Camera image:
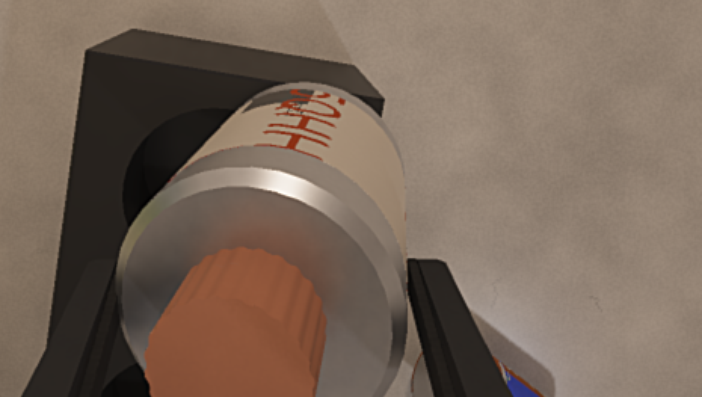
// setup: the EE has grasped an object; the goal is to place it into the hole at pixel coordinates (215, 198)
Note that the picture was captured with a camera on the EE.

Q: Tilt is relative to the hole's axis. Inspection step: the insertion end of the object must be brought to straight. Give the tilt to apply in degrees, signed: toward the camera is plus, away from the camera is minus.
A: -2.9°

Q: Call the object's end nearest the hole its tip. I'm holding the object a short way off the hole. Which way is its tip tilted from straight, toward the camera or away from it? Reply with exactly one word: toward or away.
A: toward

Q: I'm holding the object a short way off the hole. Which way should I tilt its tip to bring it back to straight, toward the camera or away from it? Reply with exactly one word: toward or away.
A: away

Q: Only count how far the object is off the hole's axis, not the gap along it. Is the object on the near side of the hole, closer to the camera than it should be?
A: Yes

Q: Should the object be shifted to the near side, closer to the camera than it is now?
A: No

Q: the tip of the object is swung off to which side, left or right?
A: right

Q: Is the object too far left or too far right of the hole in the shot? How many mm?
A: Right, 21 mm

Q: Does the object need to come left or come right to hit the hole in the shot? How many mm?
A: Left, 21 mm

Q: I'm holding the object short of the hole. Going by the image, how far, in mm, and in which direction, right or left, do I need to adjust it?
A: 21 mm, left
